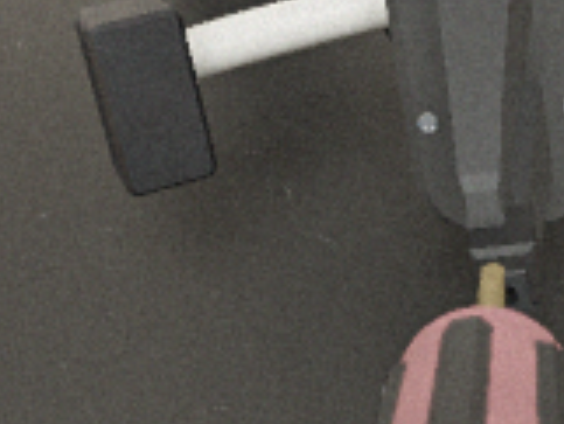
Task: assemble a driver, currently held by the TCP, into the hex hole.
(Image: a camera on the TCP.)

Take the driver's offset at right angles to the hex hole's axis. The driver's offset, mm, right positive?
-2.0 mm
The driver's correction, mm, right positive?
2.0 mm
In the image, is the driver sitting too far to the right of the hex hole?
No
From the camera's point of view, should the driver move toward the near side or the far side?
Toward the far side.
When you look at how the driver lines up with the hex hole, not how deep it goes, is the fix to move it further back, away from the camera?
Yes
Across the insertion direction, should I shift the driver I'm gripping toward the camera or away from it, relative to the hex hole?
I should shift it away from the camera.
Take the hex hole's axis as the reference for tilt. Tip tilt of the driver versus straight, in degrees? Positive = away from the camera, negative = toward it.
+10°
